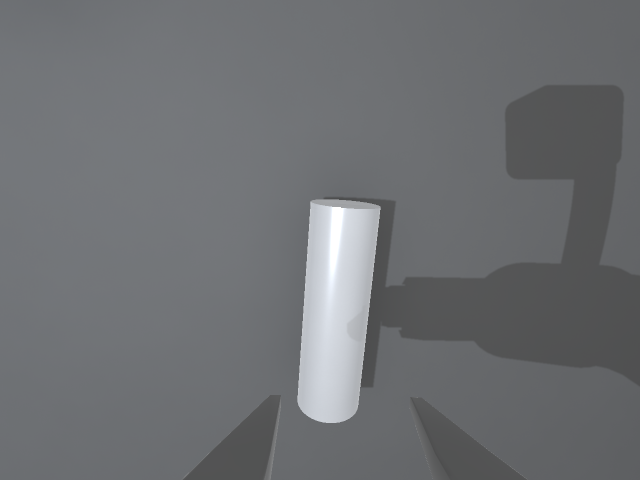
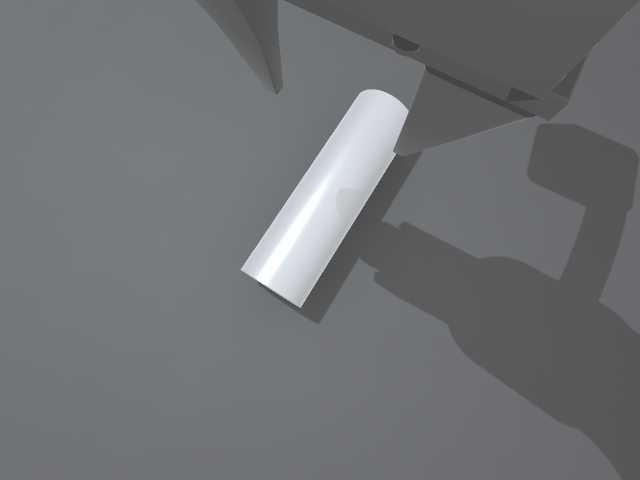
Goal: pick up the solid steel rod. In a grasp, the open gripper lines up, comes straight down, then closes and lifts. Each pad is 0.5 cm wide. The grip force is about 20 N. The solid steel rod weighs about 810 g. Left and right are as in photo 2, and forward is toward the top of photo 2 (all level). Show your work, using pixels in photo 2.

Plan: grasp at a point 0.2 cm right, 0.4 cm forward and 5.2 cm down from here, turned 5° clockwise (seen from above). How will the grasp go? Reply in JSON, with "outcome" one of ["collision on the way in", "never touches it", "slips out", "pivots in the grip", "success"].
Open fingertips: [298, 150] and [374, 197]
Their height above the table: 3.7 cm
Way in: clear.
Between the pads: nothing. They close 0.2 cm short of it.
Answer: {"outcome": "never touches it"}
